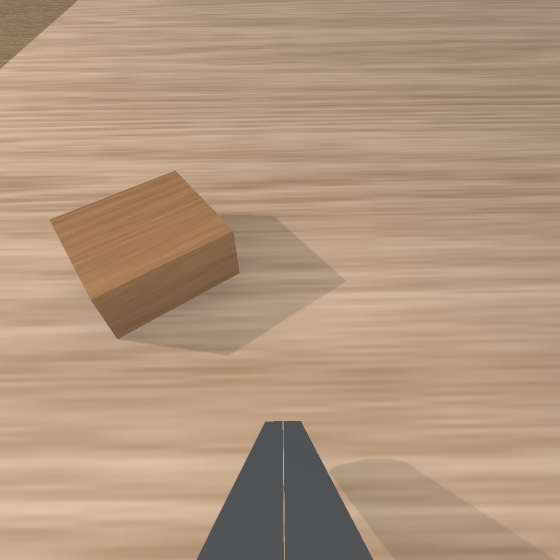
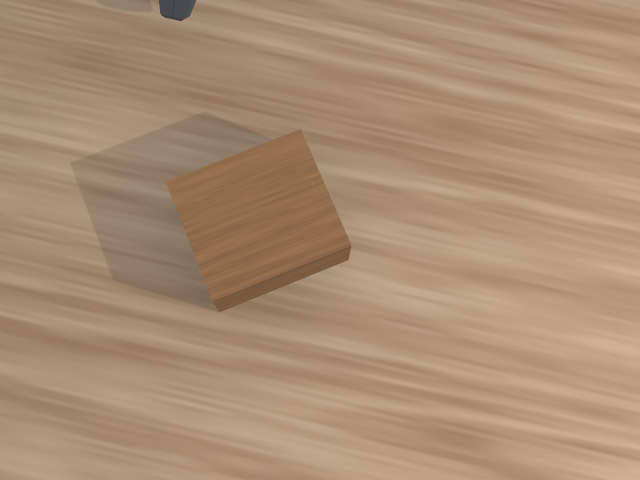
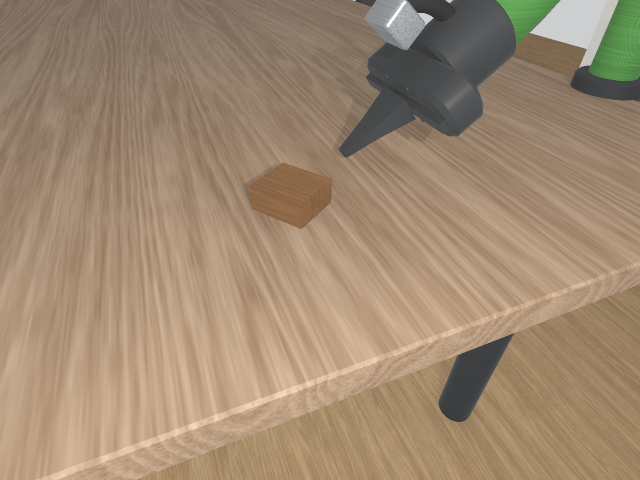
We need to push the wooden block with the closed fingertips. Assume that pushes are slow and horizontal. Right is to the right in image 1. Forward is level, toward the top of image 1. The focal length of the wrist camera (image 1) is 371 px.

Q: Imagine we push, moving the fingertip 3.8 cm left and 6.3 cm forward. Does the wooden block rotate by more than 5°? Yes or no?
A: Yes

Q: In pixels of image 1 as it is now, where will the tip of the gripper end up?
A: (176, 248)

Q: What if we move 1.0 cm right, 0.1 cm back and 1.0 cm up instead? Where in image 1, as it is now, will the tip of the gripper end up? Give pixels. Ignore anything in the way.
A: (325, 422)
